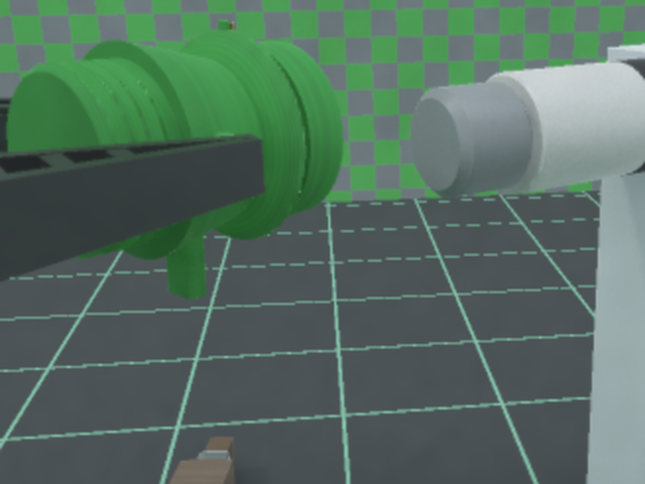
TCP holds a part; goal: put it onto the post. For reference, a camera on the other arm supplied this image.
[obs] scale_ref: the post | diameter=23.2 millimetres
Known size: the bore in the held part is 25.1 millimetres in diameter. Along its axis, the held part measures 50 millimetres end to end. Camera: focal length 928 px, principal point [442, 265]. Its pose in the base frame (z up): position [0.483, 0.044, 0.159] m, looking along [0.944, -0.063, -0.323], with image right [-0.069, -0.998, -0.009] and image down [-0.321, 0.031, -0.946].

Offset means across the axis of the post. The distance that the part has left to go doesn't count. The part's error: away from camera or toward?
Away from the camera.
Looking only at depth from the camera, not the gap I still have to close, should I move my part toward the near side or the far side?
Toward the near side.
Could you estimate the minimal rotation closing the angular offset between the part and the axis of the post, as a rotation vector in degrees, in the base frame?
[-2, -1, -18]
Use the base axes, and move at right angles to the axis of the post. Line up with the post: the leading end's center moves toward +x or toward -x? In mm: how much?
-x, 14.0 mm
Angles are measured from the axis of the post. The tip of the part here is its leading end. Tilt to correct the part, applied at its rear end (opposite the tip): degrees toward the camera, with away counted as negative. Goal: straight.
-18°
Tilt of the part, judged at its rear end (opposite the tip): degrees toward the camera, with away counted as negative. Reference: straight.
18°
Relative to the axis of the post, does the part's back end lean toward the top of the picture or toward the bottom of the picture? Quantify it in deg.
down, 2 degrees
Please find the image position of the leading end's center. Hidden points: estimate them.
[283, 128]
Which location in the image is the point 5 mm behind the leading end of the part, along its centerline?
[264, 131]
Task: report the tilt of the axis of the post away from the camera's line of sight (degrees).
58 degrees
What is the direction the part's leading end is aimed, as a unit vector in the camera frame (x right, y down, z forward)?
[0.62, -0.23, 0.75]
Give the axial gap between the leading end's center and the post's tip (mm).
26.3 mm
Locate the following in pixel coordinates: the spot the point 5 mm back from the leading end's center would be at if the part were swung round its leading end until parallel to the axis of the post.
[260, 131]
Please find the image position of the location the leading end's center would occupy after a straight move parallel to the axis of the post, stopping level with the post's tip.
[393, 115]
